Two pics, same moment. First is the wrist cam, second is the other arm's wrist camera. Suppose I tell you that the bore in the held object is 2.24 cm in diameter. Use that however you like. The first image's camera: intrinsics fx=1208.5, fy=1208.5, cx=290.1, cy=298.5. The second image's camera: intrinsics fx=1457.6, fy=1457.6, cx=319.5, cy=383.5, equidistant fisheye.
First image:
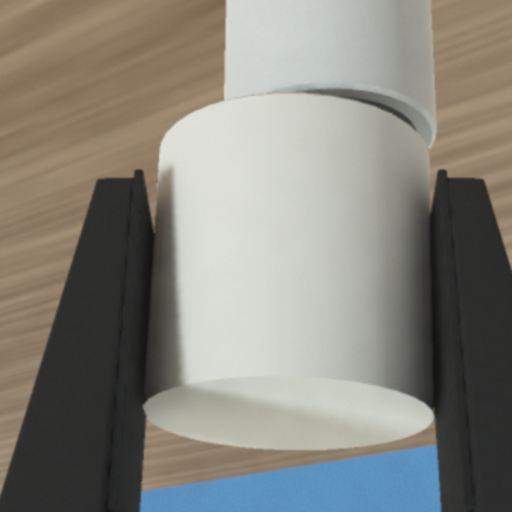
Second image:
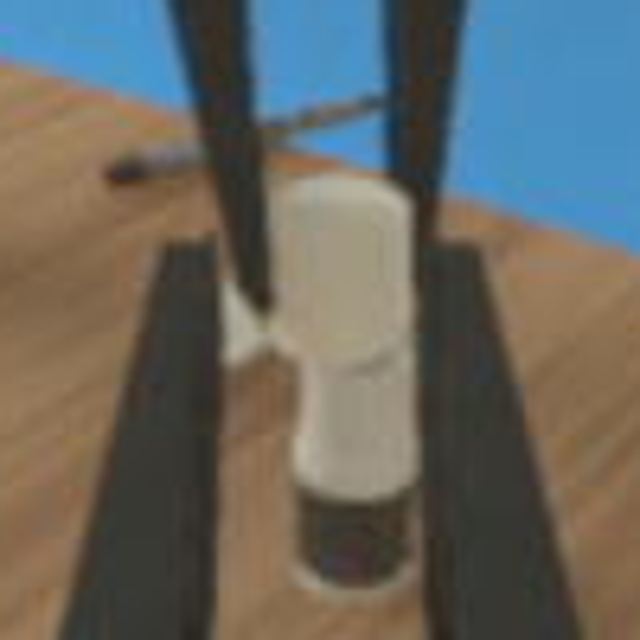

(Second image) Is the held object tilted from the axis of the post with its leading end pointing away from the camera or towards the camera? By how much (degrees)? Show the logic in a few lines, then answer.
If it were straight, the held object would be seen about 59° from end-on
It's seen about 58° from end-on
Its back end leans 59 - 58 = 1° towards the camera, so its leading end points away from the camera
Answer: 1 degree away
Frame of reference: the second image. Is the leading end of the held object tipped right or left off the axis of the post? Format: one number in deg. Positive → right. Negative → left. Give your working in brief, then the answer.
Leading end at (338, 330)
20 mm back along its center line: (337, 237)
If it were straight, that would be at (339, 236)
The difference has a component of 2.3 px left
At about 5.48 px/mm, that's 2.3 / 5.48 = 0.4 mm
Its back end leans asin(0.4 / 20) = 1° that way, so its leading end points right
Answer: 1
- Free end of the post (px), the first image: (329, 140)
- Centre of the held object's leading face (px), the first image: (294, 158)
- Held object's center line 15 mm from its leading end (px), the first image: (290, 302)
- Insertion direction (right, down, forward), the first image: [0.00, -0.94, 0.34]
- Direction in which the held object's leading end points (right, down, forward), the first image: [0.02, -0.94, 0.34]
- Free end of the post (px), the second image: (357, 340)
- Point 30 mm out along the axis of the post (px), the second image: (359, 198)
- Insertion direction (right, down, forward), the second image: [0.00, 0.83, 0.55]
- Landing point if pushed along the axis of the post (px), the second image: (338, 340)
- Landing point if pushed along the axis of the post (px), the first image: (294, 136)
